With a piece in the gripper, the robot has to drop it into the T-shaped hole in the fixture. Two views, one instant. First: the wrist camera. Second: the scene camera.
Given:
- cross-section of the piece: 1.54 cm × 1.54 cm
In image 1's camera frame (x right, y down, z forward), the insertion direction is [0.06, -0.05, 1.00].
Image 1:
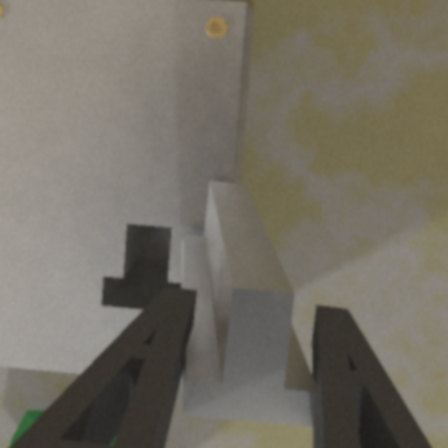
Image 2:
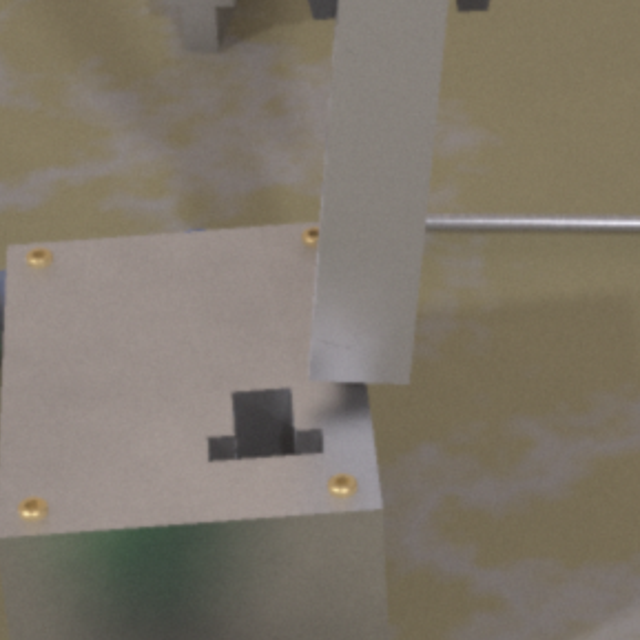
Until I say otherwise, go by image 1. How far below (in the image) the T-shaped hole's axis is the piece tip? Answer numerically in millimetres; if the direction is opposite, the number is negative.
-10.5

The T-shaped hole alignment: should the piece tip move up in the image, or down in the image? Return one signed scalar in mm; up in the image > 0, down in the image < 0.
-10.5

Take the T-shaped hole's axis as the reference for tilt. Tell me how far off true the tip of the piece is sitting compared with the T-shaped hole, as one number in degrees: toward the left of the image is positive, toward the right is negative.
7°

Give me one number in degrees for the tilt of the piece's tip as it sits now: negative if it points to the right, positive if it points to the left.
+7°

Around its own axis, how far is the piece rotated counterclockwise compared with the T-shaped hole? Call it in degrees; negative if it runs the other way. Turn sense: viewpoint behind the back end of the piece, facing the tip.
-2

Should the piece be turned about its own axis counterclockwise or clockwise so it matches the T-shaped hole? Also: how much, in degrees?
2° counterclockwise

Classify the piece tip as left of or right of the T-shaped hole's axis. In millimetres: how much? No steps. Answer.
16.1 mm right

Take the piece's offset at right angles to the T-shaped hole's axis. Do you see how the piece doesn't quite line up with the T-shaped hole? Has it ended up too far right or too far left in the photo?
It's ended up too far right.

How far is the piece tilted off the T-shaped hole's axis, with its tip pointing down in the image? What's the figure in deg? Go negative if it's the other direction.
-1

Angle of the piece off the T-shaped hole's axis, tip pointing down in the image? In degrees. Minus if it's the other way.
-1

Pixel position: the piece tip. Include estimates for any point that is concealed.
(223, 220)

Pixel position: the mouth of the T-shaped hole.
(146, 267)

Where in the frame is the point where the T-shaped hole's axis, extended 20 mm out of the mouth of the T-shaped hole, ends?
(130, 292)

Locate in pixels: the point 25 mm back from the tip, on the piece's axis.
(230, 247)

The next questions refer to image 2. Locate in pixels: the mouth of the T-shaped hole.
(264, 423)

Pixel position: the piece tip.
(357, 353)

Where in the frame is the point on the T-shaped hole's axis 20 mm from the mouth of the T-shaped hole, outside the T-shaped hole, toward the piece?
(256, 314)

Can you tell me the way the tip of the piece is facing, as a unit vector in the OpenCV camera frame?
[-0.06, 0.81, 0.58]

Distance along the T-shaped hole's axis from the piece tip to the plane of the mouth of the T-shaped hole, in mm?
3.3 mm

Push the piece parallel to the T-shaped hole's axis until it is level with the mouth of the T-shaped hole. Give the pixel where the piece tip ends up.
(358, 371)

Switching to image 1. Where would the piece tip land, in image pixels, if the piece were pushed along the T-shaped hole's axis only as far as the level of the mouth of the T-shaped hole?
(224, 217)

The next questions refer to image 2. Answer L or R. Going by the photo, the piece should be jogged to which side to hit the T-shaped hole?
L

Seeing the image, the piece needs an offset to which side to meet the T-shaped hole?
The left

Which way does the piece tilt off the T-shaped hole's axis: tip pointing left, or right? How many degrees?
7° left
